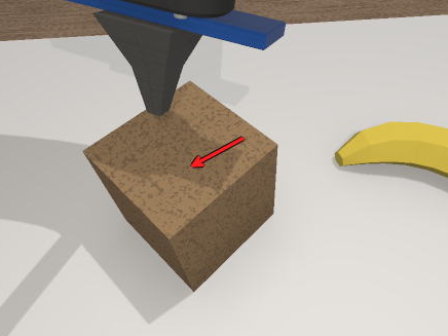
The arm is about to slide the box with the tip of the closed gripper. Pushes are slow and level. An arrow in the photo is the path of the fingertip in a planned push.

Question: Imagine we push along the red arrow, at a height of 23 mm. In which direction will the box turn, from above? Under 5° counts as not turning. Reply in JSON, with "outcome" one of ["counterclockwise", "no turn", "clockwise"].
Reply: {"outcome": "counterclockwise"}
